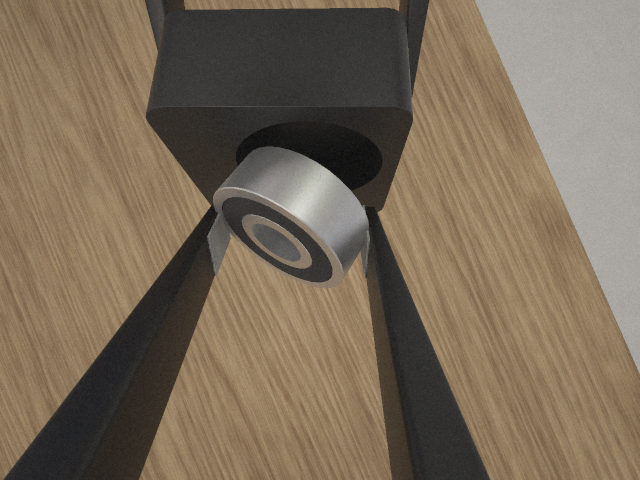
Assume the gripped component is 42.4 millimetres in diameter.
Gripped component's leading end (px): (304, 203)
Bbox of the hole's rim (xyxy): [236, 121, 382, 196]
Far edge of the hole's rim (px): (308, 196)
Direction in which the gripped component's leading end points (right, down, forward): [0.50, -0.76, 0.43]
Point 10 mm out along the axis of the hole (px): (308, 196)
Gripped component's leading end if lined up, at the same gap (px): (308, 199)
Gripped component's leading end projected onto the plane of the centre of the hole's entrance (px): (305, 170)
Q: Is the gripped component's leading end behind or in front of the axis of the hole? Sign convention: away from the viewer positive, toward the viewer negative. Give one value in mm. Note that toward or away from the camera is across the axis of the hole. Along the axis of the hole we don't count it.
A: 3
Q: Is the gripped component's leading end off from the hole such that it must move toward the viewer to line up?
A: Yes
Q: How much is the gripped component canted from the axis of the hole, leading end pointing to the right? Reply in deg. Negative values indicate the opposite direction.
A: 29
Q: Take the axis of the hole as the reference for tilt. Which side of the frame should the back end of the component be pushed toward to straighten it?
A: Right
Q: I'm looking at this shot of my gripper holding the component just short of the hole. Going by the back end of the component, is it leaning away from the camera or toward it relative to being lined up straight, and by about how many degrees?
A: Toward the camera, 10°
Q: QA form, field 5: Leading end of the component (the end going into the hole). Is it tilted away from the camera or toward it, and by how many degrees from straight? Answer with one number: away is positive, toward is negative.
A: 10°
